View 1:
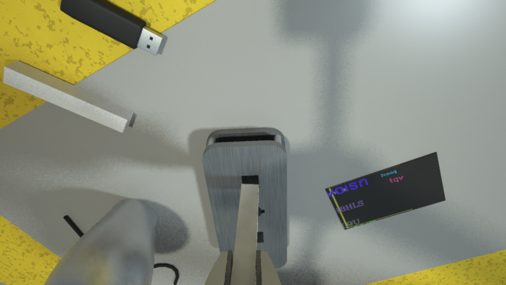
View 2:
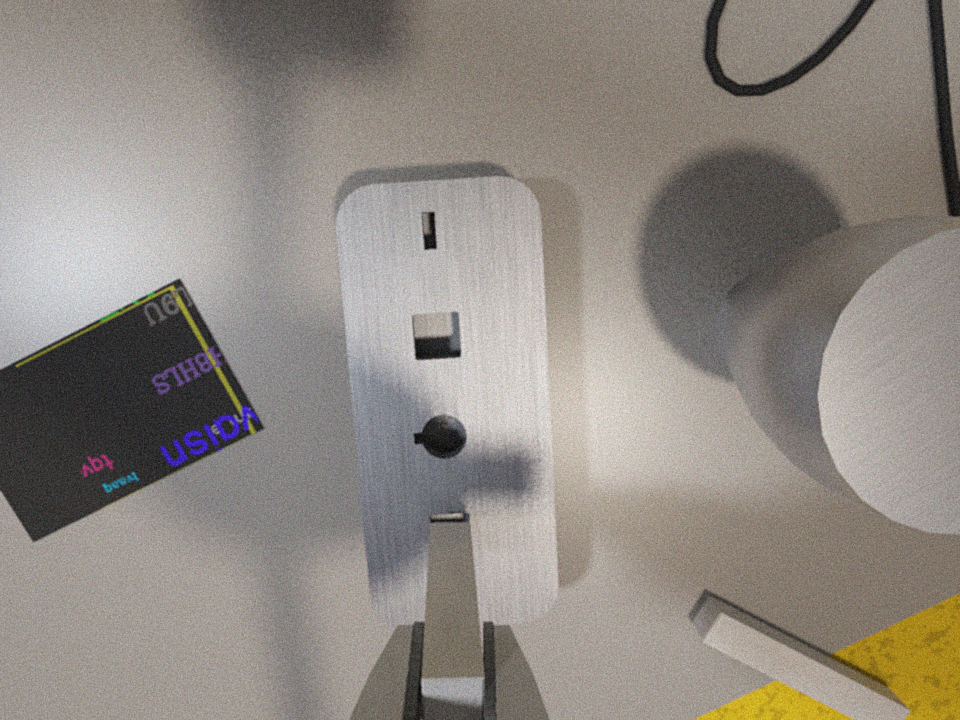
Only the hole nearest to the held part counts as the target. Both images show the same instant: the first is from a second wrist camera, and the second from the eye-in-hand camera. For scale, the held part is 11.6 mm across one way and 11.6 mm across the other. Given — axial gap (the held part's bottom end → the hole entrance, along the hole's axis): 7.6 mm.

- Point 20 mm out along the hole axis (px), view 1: (249, 202)
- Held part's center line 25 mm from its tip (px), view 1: (248, 218)
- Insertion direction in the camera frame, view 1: [0.02, -0.55, 0.84]
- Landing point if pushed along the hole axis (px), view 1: (250, 182)
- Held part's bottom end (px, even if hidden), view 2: (450, 541)
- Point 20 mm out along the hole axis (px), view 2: (449, 562)
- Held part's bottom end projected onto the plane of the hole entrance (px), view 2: (450, 530)

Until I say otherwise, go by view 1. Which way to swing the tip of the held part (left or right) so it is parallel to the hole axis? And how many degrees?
Left, 1 deg

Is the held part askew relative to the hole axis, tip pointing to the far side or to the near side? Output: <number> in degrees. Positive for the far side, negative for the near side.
0

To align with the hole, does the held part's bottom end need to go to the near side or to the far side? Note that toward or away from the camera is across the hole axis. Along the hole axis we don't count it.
Near side
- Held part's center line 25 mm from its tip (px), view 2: (451, 581)
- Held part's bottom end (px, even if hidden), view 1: (250, 190)

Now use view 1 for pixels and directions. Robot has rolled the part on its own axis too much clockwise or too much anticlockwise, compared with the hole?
clockwise

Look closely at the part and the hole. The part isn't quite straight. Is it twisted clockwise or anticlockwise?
clockwise
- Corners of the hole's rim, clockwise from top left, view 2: (429, 515), (469, 512), (472, 550), (432, 553)
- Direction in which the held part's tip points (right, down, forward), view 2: [-0.04, -0.16, 0.99]
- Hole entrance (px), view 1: (250, 182)
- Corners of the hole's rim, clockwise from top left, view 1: (241, 175), (258, 175), (259, 188), (242, 188)
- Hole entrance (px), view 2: (450, 532)
